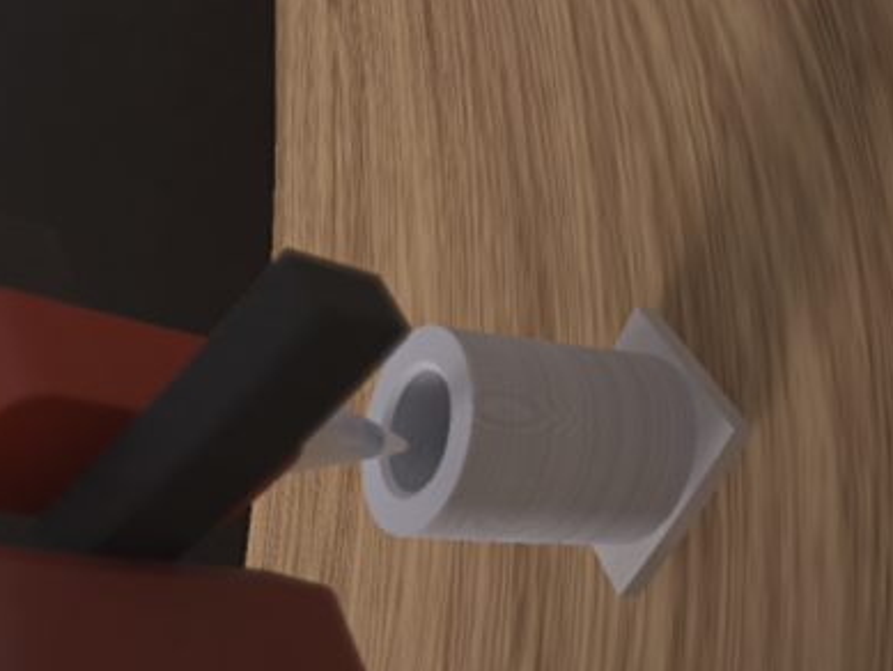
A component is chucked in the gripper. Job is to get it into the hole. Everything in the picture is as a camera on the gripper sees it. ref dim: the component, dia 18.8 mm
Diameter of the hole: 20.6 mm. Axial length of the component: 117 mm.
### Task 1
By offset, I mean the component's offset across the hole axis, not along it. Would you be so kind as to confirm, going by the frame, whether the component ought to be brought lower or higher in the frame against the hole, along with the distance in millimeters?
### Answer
Higher, 2.6 mm
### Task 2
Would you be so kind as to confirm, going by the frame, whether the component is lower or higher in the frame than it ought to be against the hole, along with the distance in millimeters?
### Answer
Lower, 2.6 mm
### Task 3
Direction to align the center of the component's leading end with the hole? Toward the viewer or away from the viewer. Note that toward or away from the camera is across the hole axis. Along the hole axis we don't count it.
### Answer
Away
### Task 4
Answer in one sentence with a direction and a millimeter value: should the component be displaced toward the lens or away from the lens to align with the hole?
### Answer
It should be displaced 4.0 mm away from the lens.
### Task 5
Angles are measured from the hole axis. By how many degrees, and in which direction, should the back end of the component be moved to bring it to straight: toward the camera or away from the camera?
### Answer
21°, away from the camera
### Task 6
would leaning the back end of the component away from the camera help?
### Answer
yes
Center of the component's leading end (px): [403, 445]
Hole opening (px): [413, 430]
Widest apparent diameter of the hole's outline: 125 px
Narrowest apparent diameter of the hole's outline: 61 px
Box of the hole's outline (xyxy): [382, 368, 446, 491]
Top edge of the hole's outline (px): [422, 368]
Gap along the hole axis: 3.8 mm
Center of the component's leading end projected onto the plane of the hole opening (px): [422, 447]
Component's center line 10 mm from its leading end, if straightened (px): [350, 439]
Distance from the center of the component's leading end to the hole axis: 4.8 mm
